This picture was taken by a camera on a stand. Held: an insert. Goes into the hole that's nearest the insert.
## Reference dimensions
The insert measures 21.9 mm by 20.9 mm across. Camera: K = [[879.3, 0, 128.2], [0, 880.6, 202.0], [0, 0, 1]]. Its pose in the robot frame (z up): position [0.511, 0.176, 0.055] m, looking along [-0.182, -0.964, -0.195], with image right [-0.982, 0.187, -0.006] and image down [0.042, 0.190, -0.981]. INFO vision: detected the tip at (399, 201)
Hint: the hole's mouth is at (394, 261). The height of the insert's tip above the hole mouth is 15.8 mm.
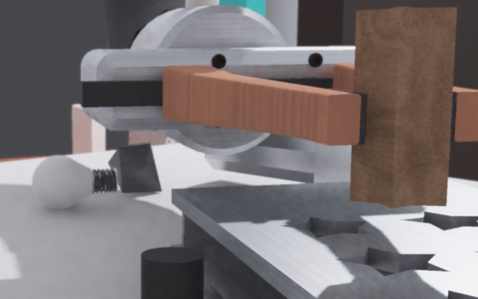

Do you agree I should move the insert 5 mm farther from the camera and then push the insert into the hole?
Not yet. Tilt the insert's tail end 3.1° closer to the camera, pivoting on its tip. Then make that move, and slide it straight in.
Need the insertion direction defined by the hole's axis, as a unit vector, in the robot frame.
[0.00, 0.00, -1.00]
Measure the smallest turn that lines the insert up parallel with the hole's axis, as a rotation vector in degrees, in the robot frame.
[-3, 1, 0]
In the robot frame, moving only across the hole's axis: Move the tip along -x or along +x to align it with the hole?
-x
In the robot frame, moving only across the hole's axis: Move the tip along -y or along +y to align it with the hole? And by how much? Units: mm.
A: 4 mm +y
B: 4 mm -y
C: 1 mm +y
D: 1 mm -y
B
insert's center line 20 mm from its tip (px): (403, 116)
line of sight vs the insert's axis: 82.4°
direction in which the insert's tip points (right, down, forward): [0.00, 0.99, 0.14]
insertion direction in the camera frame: [0.01, 0.98, 0.19]
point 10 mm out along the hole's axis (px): (396, 221)
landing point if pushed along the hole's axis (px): (395, 266)
